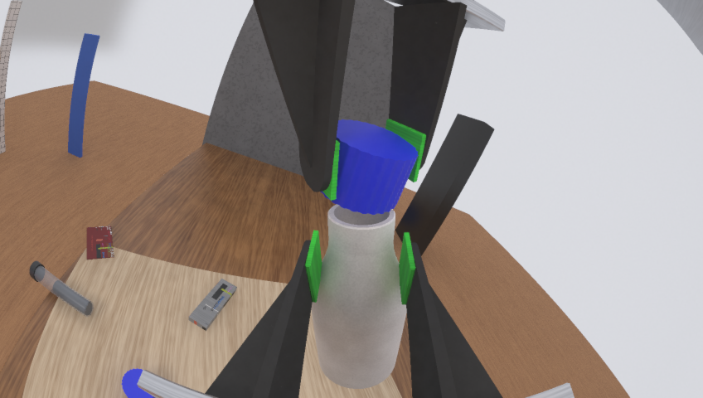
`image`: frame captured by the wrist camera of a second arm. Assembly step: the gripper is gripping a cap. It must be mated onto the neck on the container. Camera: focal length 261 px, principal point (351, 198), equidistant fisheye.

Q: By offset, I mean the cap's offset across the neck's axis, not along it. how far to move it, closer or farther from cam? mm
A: closer, 1.9 mm

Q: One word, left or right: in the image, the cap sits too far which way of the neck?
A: left

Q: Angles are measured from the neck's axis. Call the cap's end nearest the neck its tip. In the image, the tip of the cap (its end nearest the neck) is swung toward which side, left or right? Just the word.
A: left

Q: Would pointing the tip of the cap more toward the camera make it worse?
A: No

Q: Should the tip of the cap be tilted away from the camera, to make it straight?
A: No
